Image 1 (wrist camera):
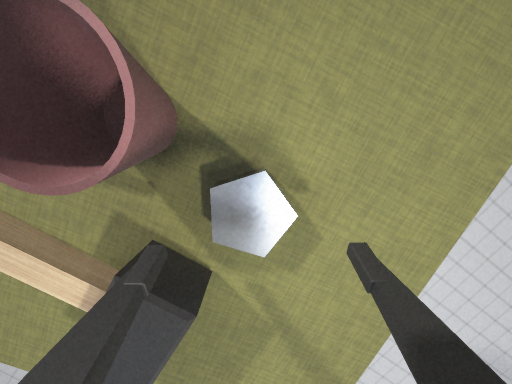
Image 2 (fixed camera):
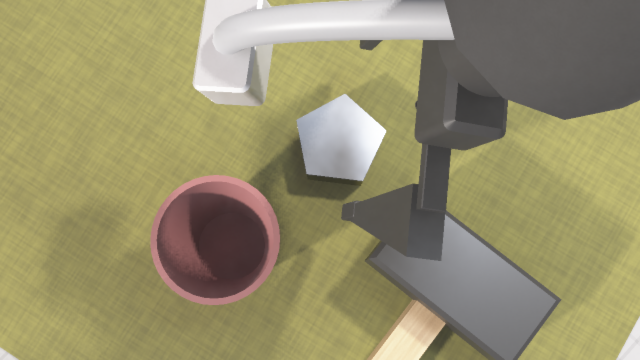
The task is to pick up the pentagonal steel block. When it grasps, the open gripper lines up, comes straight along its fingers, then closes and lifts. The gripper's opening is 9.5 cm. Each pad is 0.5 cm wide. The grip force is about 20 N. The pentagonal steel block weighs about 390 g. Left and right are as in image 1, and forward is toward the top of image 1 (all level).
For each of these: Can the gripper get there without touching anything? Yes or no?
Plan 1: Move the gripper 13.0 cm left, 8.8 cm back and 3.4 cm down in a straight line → No
